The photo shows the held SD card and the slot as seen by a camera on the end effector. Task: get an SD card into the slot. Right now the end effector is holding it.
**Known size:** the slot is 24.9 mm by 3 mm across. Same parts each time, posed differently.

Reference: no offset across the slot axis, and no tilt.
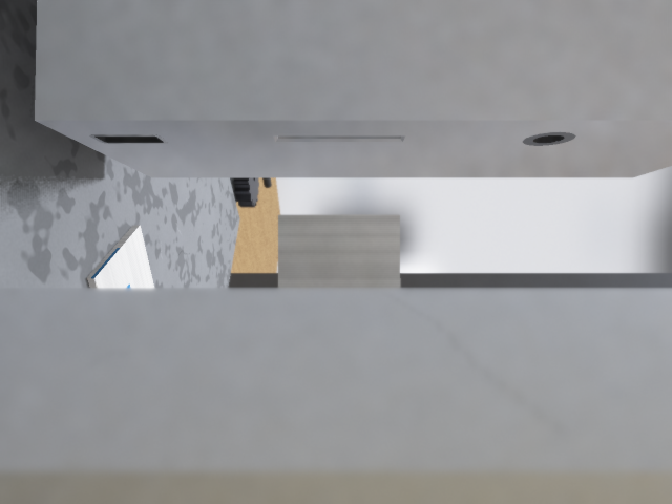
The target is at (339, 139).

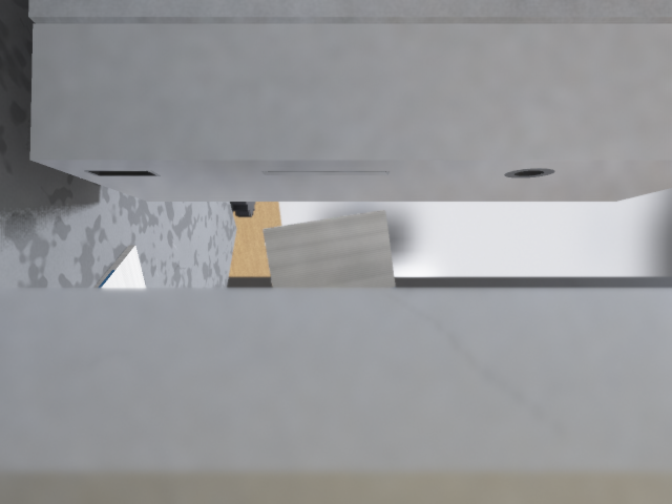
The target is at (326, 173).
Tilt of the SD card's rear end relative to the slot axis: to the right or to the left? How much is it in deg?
9 degrees right
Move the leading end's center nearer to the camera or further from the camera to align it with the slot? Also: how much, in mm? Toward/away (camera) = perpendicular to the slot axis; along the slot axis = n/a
6 mm further
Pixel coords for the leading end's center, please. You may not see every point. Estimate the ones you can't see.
(324, 219)

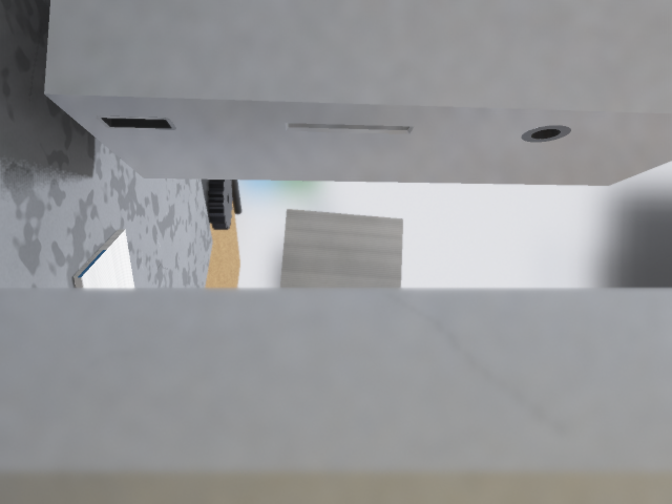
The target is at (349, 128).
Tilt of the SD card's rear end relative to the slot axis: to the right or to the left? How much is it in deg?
4 degrees left
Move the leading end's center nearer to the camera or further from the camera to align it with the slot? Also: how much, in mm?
2 mm nearer
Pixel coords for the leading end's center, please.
(345, 214)

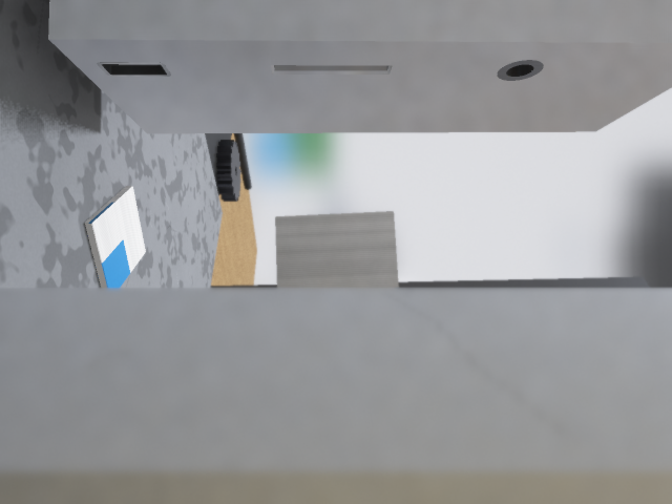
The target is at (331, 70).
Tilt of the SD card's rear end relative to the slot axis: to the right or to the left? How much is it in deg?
1 degree right
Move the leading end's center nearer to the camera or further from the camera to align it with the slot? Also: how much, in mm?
4 mm further
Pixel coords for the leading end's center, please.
(334, 214)

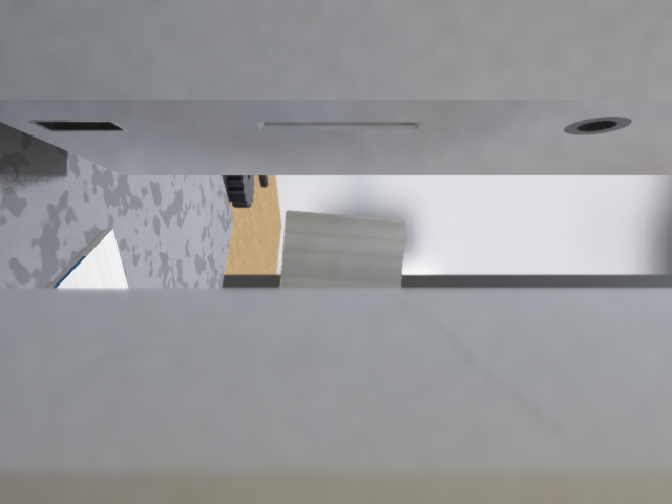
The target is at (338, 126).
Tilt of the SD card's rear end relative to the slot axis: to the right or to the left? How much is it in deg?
4 degrees left
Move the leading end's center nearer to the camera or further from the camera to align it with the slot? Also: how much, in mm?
17 mm nearer
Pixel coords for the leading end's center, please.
(346, 215)

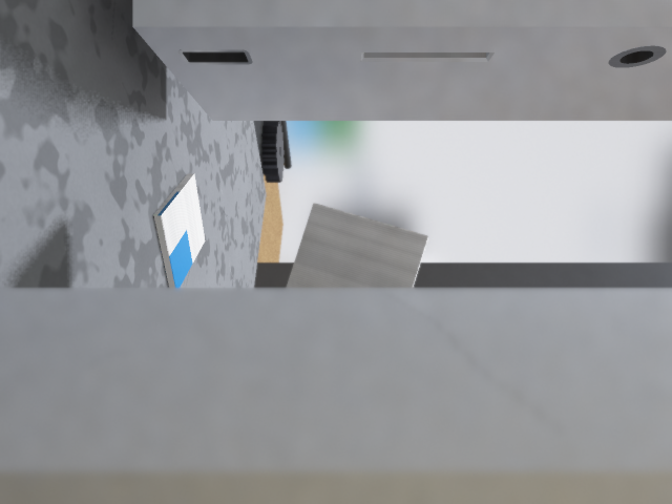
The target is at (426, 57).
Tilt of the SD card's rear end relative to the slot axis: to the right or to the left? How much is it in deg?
18 degrees left
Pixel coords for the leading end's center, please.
(370, 219)

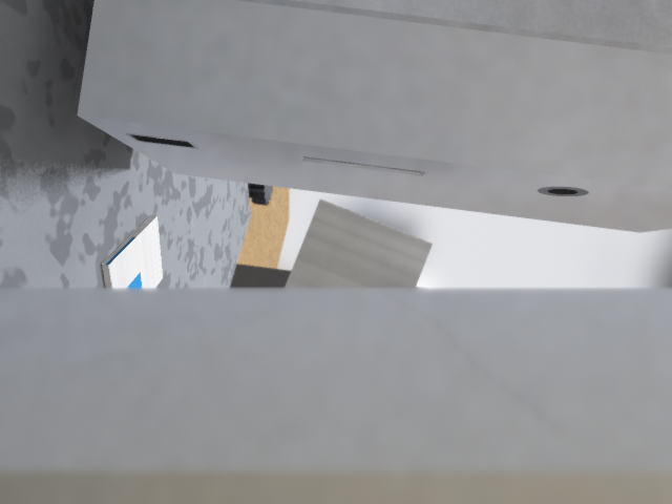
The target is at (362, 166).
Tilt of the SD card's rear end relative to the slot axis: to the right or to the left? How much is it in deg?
14 degrees left
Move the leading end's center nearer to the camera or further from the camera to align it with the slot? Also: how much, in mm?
4 mm further
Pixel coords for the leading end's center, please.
(376, 221)

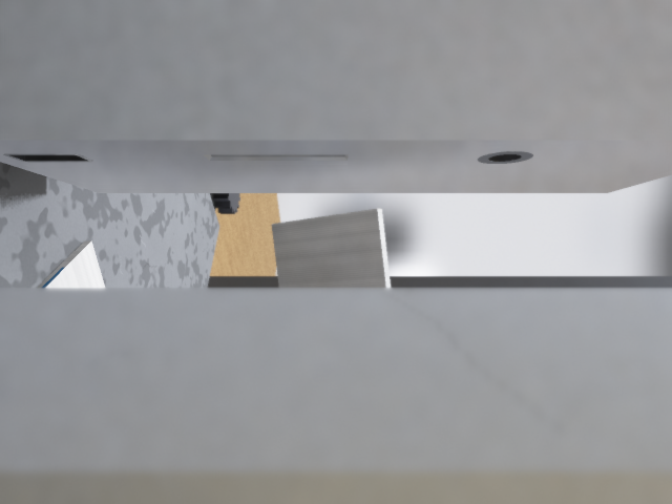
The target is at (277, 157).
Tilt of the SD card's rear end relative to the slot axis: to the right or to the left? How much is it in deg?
7 degrees right
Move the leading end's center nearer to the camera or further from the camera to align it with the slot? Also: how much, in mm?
5 mm nearer
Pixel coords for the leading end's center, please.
(323, 216)
